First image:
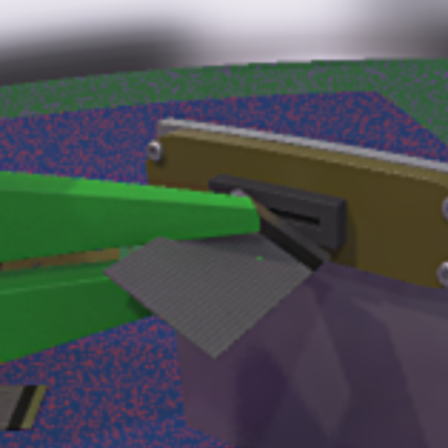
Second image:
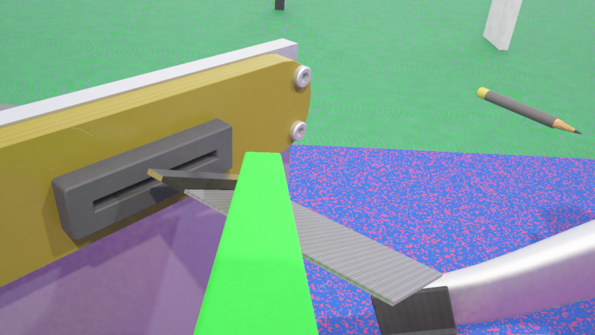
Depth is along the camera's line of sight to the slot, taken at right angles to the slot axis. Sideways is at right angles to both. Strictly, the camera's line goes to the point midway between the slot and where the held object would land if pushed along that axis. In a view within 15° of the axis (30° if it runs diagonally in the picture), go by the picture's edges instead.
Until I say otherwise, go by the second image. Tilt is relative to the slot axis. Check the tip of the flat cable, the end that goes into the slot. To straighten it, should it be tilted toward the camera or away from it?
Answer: Away from it
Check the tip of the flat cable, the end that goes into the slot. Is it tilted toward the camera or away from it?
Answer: Toward the camera
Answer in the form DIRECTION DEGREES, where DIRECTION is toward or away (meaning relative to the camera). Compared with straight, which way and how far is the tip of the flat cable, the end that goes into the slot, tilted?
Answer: toward 4
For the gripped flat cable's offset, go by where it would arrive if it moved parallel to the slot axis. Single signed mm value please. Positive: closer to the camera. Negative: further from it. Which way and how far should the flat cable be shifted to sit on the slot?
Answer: 4.8
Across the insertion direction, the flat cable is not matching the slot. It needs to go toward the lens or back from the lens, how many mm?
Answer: Toward the lens, 4.8 mm.
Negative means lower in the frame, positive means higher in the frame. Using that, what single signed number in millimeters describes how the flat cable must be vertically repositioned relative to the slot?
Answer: -4.9 mm
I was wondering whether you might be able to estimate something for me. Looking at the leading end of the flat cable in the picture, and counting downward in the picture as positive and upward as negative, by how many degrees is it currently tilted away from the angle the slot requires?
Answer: +4°
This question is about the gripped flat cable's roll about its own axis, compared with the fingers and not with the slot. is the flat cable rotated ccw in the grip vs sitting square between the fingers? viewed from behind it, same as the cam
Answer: no
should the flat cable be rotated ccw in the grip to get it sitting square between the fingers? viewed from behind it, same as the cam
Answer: yes
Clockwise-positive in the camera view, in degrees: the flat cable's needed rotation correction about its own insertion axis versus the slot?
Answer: -27°
